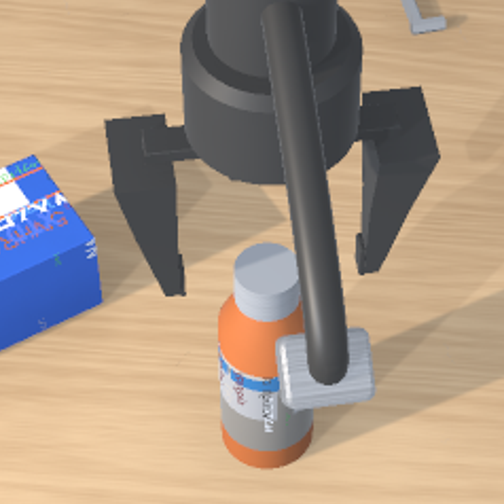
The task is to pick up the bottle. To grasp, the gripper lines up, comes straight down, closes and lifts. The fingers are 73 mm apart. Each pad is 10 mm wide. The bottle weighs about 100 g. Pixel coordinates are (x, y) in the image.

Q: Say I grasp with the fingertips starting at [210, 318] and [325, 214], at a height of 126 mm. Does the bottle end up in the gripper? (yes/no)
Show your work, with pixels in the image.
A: Way in: clear.
Between the pads: nothing. They close 4 mm short of it.
Answer: no
